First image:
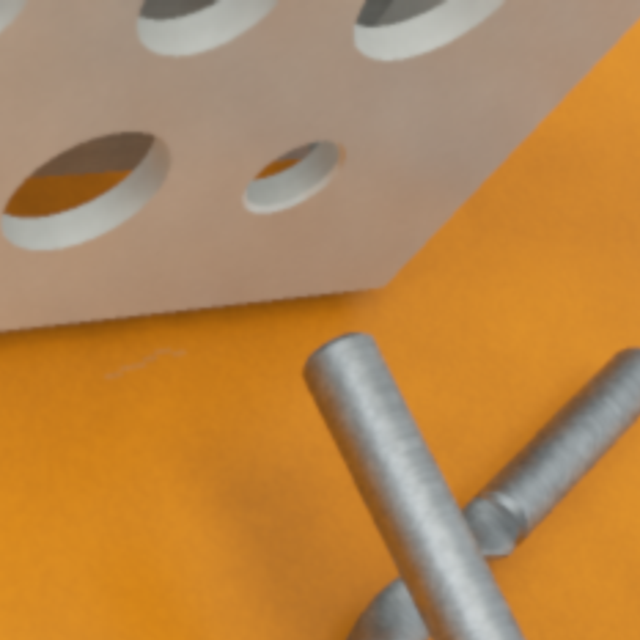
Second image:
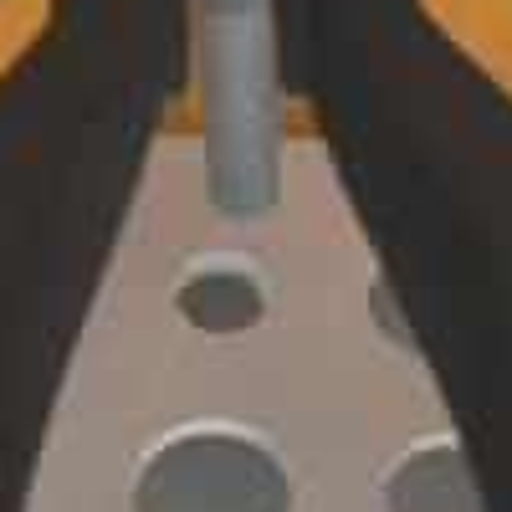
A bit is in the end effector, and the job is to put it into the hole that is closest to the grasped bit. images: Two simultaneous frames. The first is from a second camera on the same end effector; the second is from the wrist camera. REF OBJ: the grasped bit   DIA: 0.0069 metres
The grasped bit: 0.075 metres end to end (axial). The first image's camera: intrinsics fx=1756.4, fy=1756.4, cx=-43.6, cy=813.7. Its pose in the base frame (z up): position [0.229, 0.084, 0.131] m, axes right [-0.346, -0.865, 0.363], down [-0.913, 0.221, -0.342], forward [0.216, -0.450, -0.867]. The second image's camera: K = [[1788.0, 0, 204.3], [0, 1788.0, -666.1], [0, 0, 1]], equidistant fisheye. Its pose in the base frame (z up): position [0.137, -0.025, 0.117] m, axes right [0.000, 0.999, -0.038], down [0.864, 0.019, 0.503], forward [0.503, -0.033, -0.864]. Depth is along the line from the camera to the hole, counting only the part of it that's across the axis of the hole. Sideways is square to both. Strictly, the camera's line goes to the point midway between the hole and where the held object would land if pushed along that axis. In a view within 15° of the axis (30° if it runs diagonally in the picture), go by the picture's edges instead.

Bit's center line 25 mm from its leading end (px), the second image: [237, 43]
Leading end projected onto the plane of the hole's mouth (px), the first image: [263, 195]
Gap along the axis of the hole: 16.5 mm
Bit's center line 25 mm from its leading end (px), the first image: [456, 595]
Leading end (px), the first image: [334, 350]
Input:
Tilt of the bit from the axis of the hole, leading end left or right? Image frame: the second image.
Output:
Right
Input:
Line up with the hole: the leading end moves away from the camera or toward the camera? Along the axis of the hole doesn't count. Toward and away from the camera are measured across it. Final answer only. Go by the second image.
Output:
Toward
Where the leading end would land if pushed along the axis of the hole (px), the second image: [241, 275]
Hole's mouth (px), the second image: [220, 293]
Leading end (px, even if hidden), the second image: [244, 193]
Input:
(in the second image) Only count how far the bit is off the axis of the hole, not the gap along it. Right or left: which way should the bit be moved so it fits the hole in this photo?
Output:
left
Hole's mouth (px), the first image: [294, 177]
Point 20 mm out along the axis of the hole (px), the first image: [382, 366]
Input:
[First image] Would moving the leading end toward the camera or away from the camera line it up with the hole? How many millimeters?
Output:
Toward, 0.1 mm
